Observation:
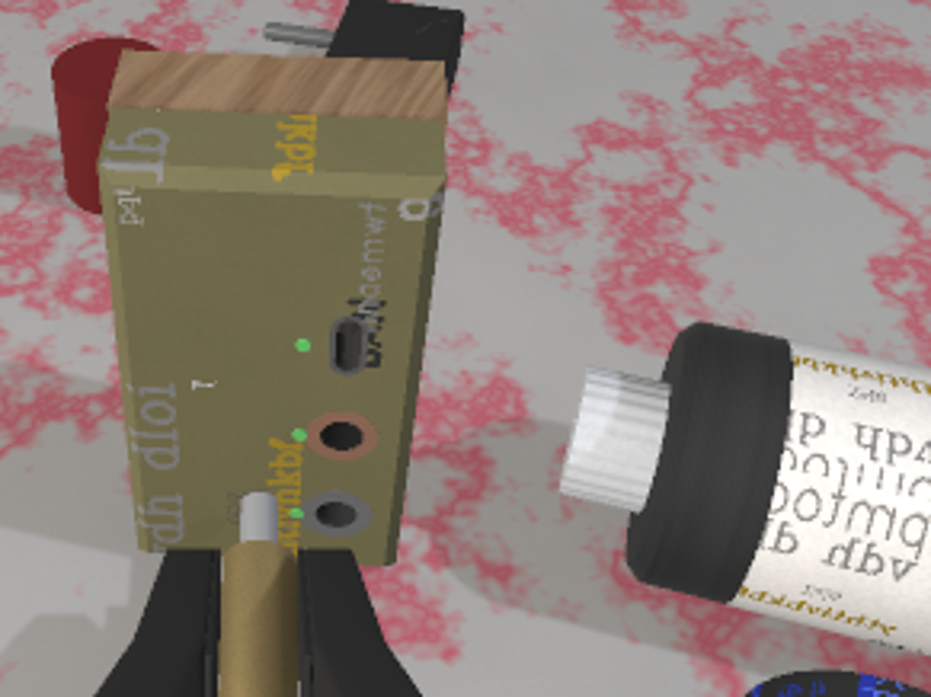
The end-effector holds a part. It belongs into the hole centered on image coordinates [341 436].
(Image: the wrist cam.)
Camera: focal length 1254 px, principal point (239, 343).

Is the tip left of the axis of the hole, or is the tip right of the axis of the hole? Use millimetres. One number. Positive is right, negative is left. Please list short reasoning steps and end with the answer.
Tip at (259, 498), hole at (341, 436)
Gap along the axis ≈ 1.5 mm
Pushed straight in, it lands at (260, 490)
Its miss has a component of 78.2 px left
Scale that way ≈ 6.97 px/mm
Offset = 78.2 / 6.97 = 11.2 mm
=> -11.2

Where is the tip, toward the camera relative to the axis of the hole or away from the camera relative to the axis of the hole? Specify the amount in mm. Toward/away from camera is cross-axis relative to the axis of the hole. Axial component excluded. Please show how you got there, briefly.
Tip at (259, 498), hole at (341, 436)
Gap along the axis ≈ 1.5 mm
Pushed straight in, it lands at (260, 490)
Its miss has a component of 59.4 px away from the camera
Scale that way ≈ 4.52 px/mm
Offset = 59.4 / 4.52 = 13.1 mm
=> Away, 13.1 mm

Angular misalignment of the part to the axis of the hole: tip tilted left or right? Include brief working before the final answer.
Tip at (259, 498)
30 mm back along its center line: (258, 683)
If it were straight, that would be at (244, 680)
The difference has a component of 14.7 px right
At about 7.71 px/mm, that's 14.7 / 7.71 = 1.9 mm
Its back end leans asin(1.9 / 30) = 4° that way, so its tip points left
=> Left

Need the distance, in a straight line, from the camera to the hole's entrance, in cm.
17.6 cm

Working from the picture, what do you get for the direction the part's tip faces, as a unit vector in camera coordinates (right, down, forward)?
[0.01, -0.71, 0.70]
